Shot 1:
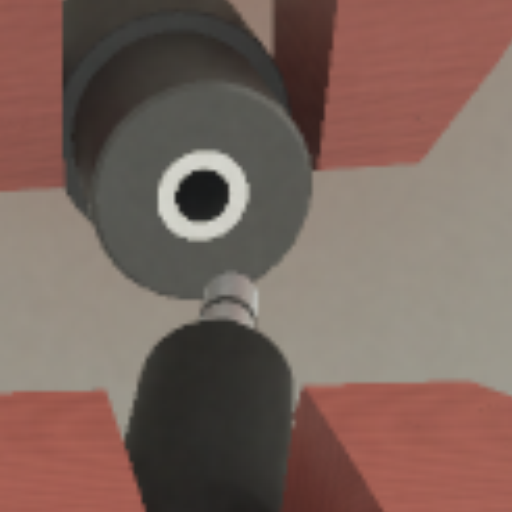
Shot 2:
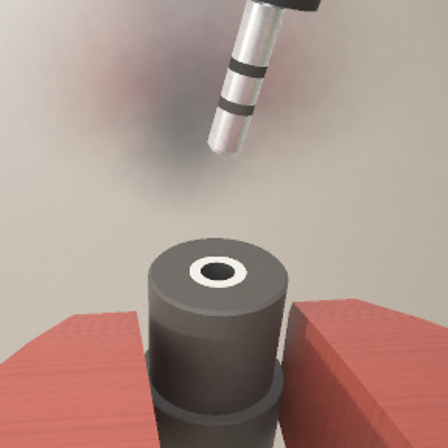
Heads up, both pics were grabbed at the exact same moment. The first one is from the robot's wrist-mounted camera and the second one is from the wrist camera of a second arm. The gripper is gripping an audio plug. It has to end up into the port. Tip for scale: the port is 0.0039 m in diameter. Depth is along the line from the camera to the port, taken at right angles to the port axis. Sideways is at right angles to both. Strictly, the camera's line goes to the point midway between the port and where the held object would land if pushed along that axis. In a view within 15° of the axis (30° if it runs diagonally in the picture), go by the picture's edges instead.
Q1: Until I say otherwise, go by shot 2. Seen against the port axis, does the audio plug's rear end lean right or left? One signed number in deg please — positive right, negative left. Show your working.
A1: Tip at (222, 151)
10 mm back along its center line: (254, 45)
If it were straight, that would be at (230, 44)
The difference has a component of 24.2 px right
At about 11.0 px/mm, that's 24.2 / 11.0 = 2.2 mm
Its rear end leans asin(2.2 / 10) = 13° that way, so its tip points left
Answer: 13

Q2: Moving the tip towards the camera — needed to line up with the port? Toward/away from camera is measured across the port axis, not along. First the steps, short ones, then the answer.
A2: Shot 2: tip at (222, 151), port at (217, 271)
Shot 1: tip at (231, 295), port at (202, 195)
Let g be the gap along the axis, d the offset away from shot 2's camera, and s the offset to the right in shot 2
s ≈ -0.4 mm
In shot 2 it looks 12.1 mm out along the axis: 0.84 g + 0.54 d = 12.1
In shot 1 it looks -1.1 mm across the axis (right is positive): -0.6 d - 0.8 s = -1.1
Solving: g = 12.9 mm, d = 2.4 mm
Answer: Yes

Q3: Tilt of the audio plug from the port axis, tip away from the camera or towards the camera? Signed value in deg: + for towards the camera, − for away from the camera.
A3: 4

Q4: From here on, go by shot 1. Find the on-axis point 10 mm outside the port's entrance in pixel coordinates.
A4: (226, 244)

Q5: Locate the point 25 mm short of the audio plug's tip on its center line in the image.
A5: (201, 484)

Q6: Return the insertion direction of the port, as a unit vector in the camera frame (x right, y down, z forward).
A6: [-0.06, -0.52, 0.85]

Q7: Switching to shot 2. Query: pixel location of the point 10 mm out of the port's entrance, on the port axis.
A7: (223, 188)

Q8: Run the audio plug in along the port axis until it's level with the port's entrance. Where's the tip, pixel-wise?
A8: (215, 260)

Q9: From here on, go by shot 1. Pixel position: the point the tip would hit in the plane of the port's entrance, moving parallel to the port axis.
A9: (200, 228)
